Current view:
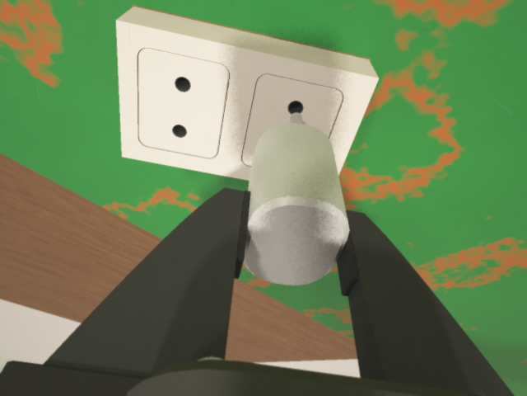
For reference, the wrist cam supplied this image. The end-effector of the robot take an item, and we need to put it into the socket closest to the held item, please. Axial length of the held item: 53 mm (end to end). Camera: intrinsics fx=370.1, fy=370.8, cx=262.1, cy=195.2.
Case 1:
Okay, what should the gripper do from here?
It's lined up and straight, so slide it straight in.
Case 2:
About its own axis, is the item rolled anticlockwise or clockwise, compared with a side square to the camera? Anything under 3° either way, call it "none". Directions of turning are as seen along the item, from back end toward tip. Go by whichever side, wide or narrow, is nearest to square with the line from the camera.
Clockwise
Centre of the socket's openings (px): (289, 130)
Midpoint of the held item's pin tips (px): (289, 140)
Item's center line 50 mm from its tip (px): (293, 239)
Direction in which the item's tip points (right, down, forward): [0.04, -0.63, 0.78]
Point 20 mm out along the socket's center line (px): (290, 160)
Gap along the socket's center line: 7 mm
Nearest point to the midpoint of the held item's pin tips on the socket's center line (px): (289, 140)
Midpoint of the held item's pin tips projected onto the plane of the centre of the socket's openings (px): (289, 131)
